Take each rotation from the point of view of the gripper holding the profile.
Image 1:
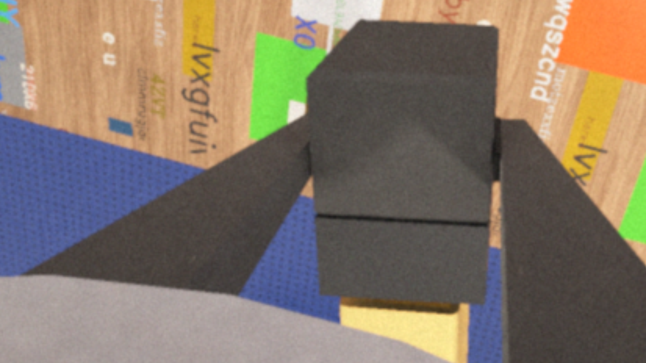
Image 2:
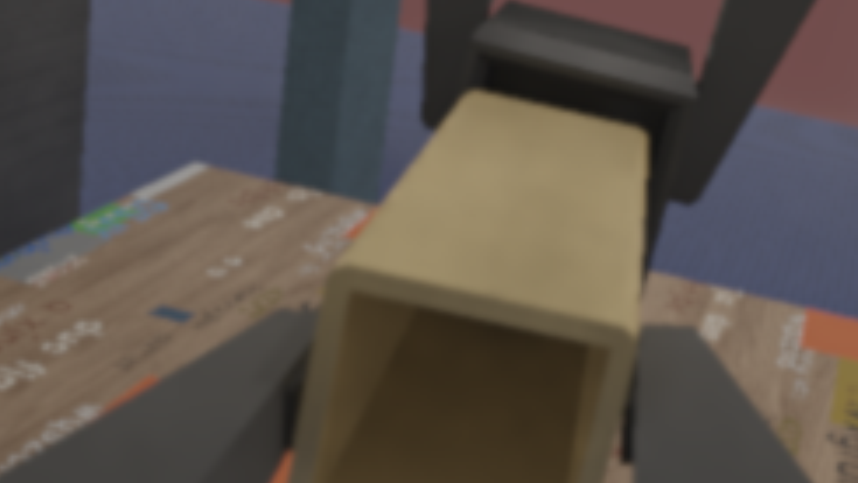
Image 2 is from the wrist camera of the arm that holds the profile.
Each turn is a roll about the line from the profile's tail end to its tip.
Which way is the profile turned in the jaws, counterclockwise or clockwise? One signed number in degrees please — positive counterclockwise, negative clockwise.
-11.0
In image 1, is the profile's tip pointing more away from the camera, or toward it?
toward
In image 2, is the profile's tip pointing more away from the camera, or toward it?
away
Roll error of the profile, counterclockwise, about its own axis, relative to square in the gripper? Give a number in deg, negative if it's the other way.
-11.0
